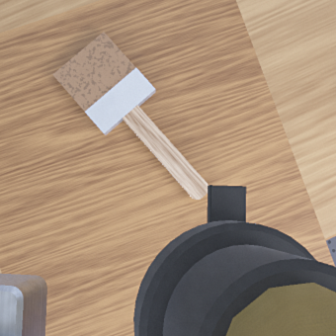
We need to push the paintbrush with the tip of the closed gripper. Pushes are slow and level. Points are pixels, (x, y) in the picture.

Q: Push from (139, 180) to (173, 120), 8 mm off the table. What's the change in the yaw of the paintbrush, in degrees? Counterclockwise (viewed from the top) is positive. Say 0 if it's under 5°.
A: 31
